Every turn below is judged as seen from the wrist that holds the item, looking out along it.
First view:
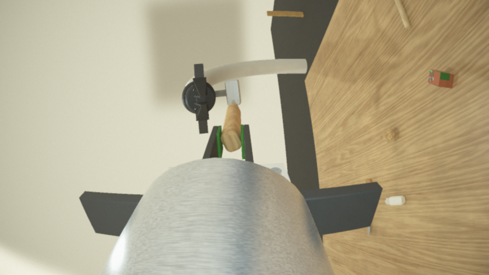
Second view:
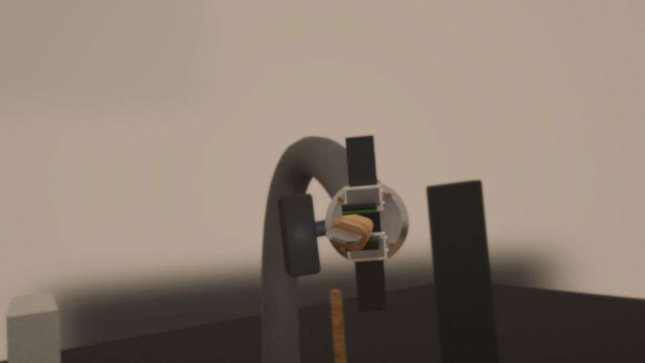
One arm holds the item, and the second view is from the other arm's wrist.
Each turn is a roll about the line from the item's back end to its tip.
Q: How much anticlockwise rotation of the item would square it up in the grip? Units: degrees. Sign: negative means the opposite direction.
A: -22

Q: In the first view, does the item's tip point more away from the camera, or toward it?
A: away
